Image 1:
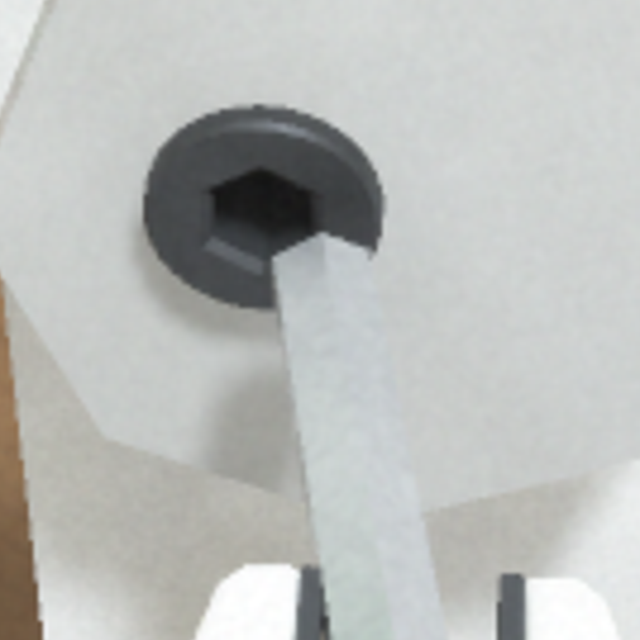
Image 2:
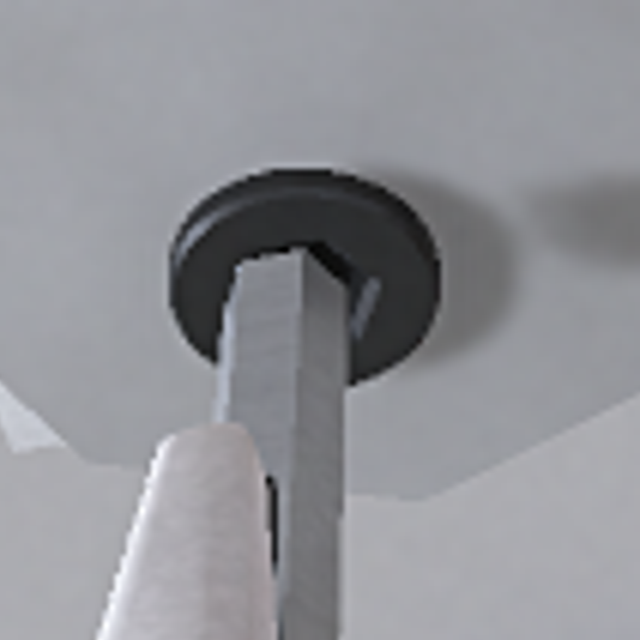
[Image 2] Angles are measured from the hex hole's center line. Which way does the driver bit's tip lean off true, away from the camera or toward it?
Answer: Away

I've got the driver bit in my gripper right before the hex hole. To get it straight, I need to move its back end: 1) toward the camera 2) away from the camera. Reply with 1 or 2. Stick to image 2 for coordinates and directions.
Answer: 2

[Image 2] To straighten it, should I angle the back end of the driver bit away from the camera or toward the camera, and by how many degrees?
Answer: Away from the camera, 10 degrees

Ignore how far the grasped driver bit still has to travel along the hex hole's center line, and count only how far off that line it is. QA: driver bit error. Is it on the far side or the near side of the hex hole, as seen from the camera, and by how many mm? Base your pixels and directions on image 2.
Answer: Near side, 4.1 mm

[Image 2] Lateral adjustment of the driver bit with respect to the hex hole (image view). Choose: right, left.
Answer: Right

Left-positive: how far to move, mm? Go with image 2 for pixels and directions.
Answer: -1.0 mm
